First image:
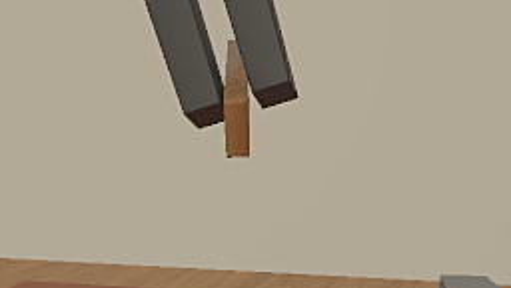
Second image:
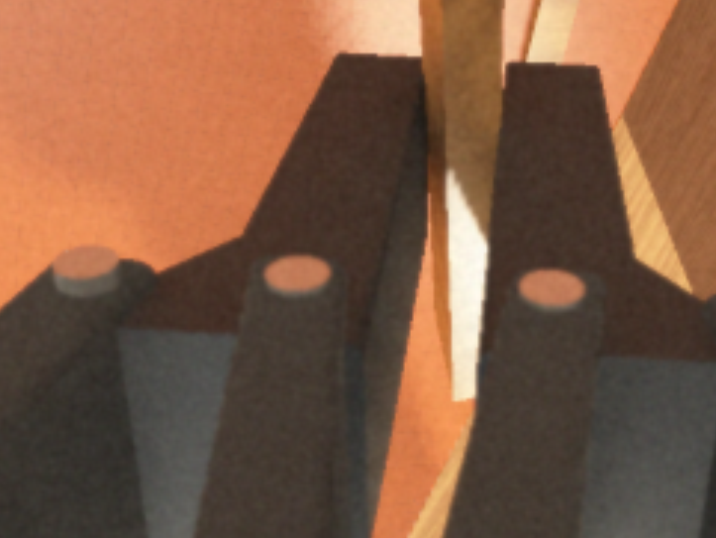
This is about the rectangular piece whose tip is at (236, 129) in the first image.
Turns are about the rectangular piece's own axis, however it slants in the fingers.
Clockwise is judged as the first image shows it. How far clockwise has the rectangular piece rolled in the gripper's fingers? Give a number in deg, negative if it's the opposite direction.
15
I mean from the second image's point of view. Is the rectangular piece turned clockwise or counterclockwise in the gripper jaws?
Counterclockwise
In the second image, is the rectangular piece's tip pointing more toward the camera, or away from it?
Away
